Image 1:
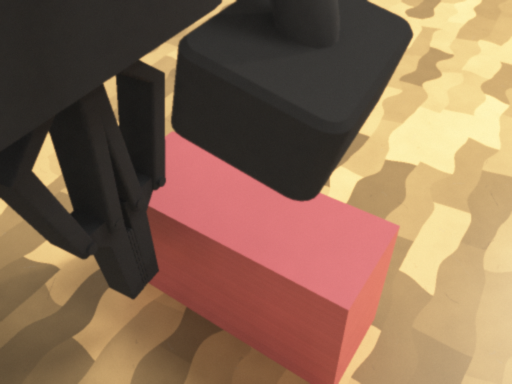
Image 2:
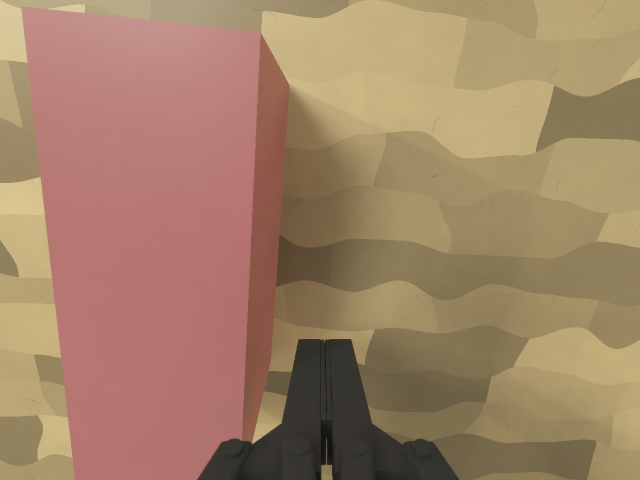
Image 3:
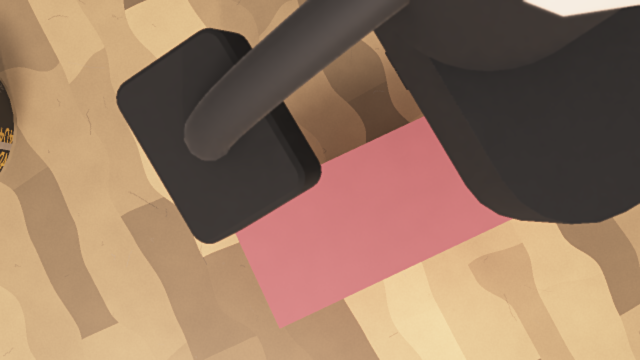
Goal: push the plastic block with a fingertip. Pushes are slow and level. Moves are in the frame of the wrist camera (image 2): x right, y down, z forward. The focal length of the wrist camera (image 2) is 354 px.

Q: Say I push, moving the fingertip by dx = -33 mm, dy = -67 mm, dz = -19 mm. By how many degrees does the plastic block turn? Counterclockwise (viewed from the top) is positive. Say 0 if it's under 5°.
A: 16

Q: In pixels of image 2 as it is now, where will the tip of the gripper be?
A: [222, 167]

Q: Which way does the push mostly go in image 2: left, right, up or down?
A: up

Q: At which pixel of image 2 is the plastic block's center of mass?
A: [198, 257]

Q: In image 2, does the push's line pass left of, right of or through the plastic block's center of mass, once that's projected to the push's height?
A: Right of it

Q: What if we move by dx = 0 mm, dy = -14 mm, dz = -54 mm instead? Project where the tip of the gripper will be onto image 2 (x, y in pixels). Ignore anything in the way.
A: [328, 376]

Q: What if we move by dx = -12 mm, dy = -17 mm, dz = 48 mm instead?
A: [300, 292]

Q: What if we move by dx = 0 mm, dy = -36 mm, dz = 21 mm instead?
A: [324, 258]

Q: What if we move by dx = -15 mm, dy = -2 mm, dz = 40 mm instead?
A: [293, 326]
